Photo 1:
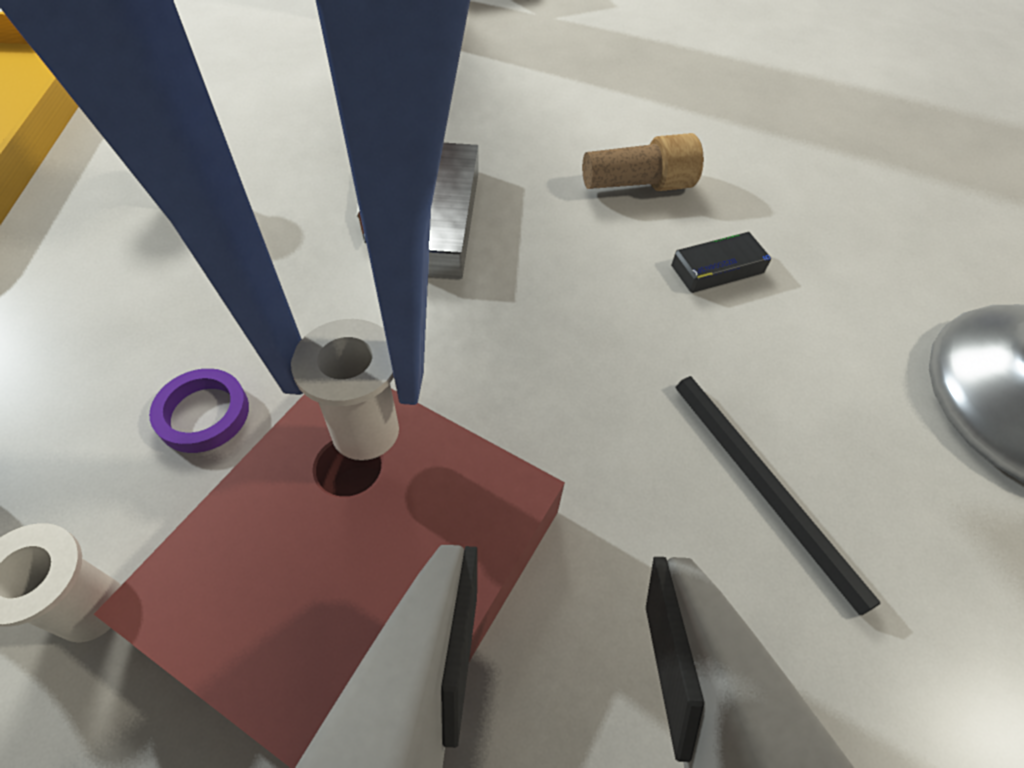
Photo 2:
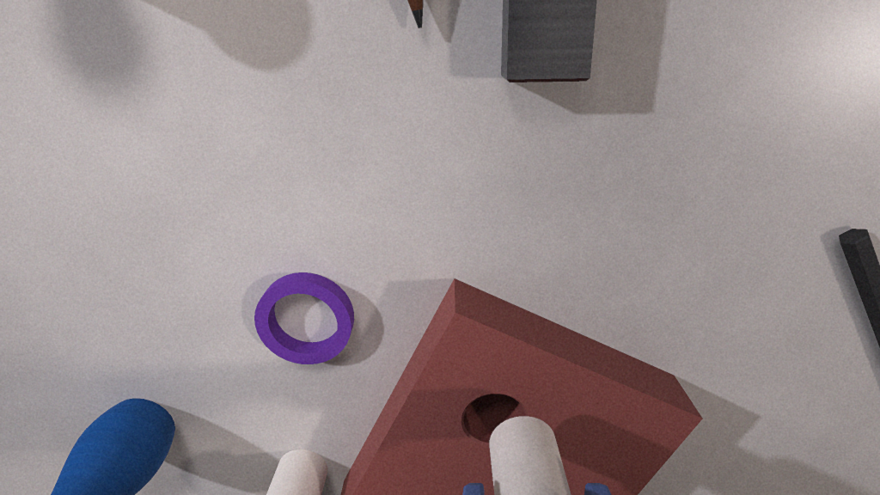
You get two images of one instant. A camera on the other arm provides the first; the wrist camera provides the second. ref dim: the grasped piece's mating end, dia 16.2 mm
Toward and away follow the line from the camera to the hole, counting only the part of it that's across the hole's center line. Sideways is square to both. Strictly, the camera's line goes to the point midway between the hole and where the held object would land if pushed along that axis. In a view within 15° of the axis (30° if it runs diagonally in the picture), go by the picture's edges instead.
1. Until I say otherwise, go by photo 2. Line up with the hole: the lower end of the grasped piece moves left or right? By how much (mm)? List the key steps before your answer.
Leading end at (522, 443), hole at (494, 420)
Gap along the axis ≈ 12.2 mm
Pushed straight in, it lands at (516, 409)
Its miss has a component of 22.8 px right
Scale that way ≈ 3.74 px/mm
Offset = 22.8 / 3.74 = 6.1 mm
=> Left, 6.1 mm

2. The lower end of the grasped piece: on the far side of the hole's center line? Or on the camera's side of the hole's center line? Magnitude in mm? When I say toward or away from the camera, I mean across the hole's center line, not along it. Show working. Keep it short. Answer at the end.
Photo 2: leading end at (522, 443), hole at (494, 420)
Photo 1: leading end at (365, 430), hole at (348, 465)
Let g be the gap along the axis, d the offset away from photo 2's camera, and s the offset to the right in photo 2
s ≈ 6.1 mm
In photo 2 it looks 5.8 mm out along the axis: 0.66 g + 0.75 d - 0.02 s = 5.8
In photo 1 it looks 6.3 mm out along the axis: 0.49 g - 0.81 d - 0.32 s = 6.3
Solving: g = 12.2 mm, d = -2.8 mm
=> Camera's side, 2.8 mm
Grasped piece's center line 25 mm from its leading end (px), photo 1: (348, 368)
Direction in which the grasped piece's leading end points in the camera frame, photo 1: [-0.04, 0.59, 0.81]
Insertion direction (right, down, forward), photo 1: [-0.03, 0.57, 0.82]
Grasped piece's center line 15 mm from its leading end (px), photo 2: (531, 491)
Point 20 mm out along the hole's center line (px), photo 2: (501, 479)
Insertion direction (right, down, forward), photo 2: [0.00, -0.39, 0.92]
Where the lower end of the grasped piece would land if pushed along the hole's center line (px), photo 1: (372, 454)

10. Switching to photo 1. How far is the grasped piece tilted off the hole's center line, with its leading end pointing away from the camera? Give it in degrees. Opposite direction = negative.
-1

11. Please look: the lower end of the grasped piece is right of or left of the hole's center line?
Right

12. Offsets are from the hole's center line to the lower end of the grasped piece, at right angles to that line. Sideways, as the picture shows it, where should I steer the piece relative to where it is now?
Further left
